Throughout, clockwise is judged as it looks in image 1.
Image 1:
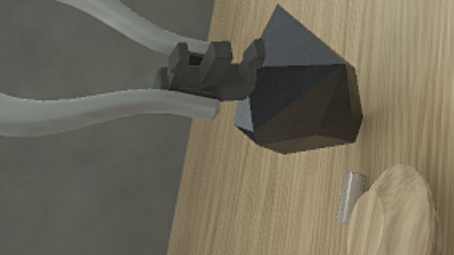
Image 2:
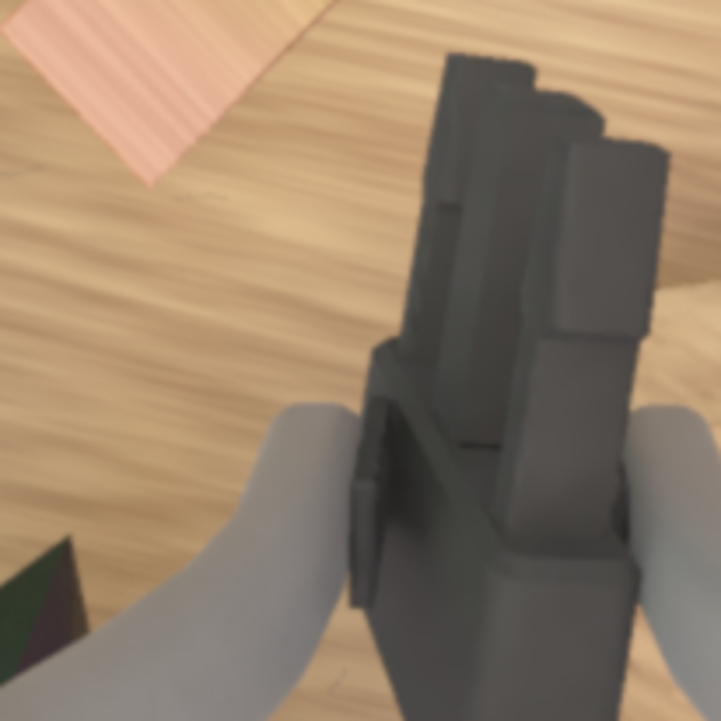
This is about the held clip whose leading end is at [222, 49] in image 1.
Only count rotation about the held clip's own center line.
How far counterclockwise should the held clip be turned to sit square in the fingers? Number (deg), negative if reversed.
-16
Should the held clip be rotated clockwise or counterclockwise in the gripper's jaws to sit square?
clockwise
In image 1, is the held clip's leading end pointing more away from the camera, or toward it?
toward
